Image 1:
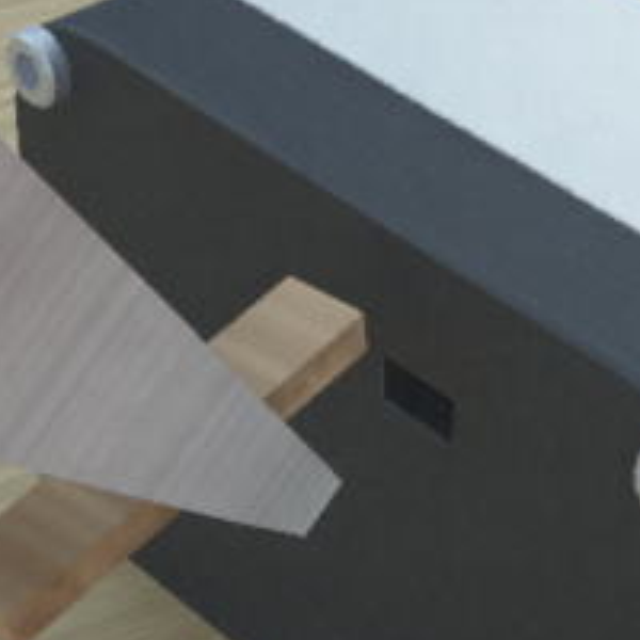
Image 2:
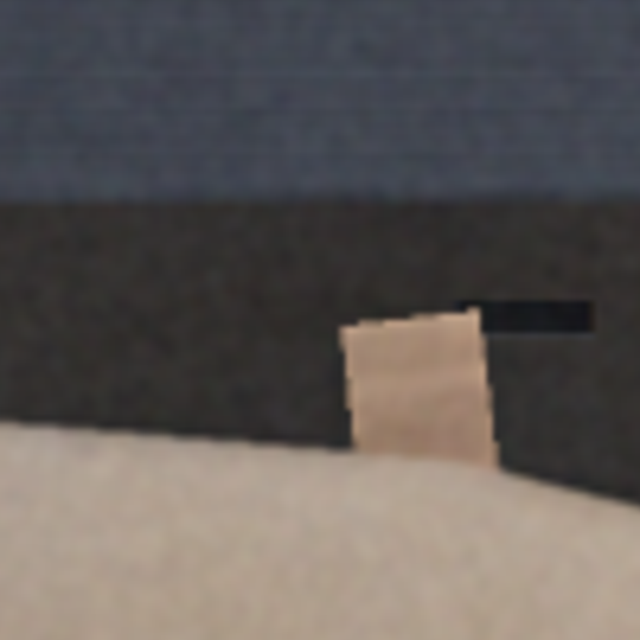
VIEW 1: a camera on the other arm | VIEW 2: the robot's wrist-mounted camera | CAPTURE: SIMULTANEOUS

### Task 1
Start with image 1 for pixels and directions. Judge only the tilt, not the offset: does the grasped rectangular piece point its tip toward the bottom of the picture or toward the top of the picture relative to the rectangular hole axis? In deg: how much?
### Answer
Up, 11°
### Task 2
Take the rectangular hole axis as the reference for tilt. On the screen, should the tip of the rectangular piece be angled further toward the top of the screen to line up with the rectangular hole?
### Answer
No
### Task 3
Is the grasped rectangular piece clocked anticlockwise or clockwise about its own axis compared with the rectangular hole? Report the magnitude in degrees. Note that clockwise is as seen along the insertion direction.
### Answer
0°
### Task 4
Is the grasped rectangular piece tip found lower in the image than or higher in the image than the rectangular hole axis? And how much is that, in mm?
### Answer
Higher, 8.9 mm
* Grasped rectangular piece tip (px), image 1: [328, 312]
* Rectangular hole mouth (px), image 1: [416, 400]
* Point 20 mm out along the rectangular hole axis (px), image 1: [212, 513]
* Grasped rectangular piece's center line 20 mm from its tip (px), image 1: [142, 469]
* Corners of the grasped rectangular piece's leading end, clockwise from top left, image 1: [289, 275], [363, 313], [366, 350], [294, 312]
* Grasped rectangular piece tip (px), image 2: [412, 329]
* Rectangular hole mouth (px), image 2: [523, 318]
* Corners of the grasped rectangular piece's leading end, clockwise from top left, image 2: [341, 326], [478, 310], [481, 332], [346, 348]
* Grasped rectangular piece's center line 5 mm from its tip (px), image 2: [422, 420]
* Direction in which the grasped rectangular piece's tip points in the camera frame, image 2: [-0.13, -0.95, 0.27]
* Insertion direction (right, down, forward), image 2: [0.00, -0.91, 0.41]
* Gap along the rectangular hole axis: 4.1 mm
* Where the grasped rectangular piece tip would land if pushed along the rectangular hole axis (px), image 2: [414, 260]
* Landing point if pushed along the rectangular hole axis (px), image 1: [368, 291]
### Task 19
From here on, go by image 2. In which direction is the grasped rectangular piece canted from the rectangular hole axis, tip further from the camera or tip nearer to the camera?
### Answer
Nearer
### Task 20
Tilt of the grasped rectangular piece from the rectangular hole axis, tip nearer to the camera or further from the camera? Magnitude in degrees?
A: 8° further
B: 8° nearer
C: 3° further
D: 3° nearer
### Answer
B
